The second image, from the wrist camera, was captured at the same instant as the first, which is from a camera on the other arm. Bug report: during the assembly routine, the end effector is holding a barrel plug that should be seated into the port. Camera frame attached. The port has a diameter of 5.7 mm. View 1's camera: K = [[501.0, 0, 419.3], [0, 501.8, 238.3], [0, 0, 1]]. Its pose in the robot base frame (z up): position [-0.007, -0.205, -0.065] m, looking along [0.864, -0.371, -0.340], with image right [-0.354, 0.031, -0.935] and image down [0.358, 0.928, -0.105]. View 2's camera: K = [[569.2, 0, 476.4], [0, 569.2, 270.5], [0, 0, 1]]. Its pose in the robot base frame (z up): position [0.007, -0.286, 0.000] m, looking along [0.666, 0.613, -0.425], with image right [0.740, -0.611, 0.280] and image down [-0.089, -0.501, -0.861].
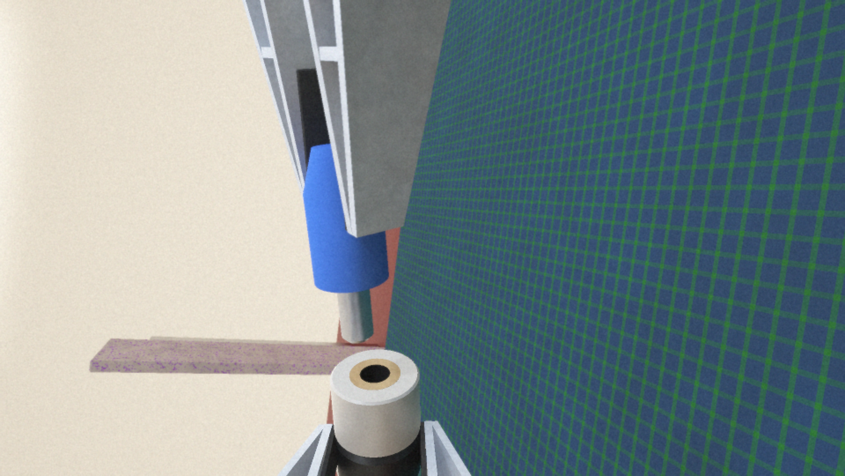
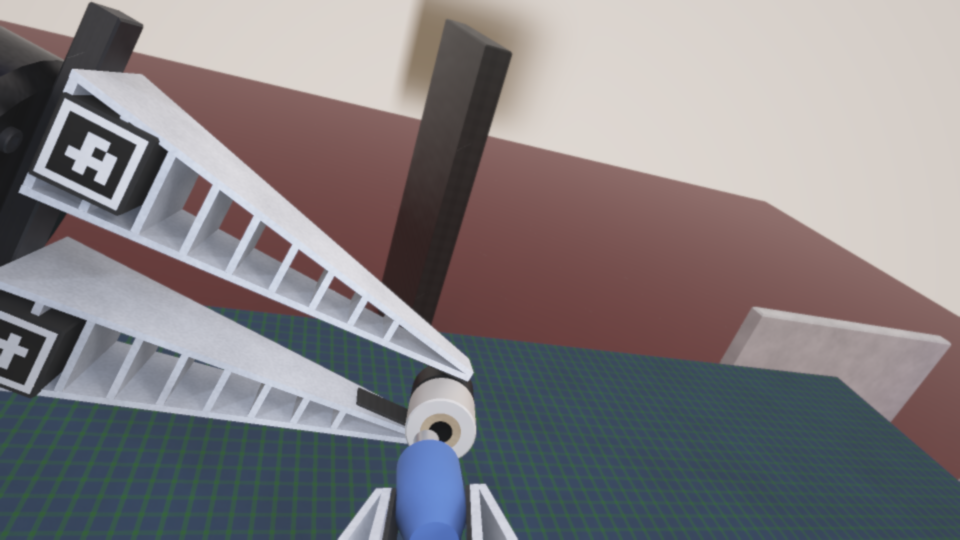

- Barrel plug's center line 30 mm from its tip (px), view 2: (433, 532)
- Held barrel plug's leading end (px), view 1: (358, 338)
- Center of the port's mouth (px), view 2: (440, 432)
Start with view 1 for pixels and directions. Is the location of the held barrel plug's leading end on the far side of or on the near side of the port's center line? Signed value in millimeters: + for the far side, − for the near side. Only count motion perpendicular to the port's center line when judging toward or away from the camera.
-4.3
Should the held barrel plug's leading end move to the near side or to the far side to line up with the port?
Far side
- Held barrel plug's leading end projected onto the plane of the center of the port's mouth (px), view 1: (361, 389)
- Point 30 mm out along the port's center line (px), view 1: (367, 223)
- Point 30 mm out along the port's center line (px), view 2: (436, 513)
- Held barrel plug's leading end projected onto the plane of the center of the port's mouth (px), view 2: (428, 415)
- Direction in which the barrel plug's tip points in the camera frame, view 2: [-0.13, -0.22, 0.97]
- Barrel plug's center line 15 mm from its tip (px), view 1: (349, 255)
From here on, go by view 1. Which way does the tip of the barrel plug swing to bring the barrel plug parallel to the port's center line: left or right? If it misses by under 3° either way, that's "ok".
ok
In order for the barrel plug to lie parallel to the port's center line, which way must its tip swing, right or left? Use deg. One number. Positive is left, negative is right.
2
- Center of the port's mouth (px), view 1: (375, 373)
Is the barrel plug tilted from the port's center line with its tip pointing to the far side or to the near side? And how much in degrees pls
Near side, 5°
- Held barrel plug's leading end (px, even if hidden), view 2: (426, 439)
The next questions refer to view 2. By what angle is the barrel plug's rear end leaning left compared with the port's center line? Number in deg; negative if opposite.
-5
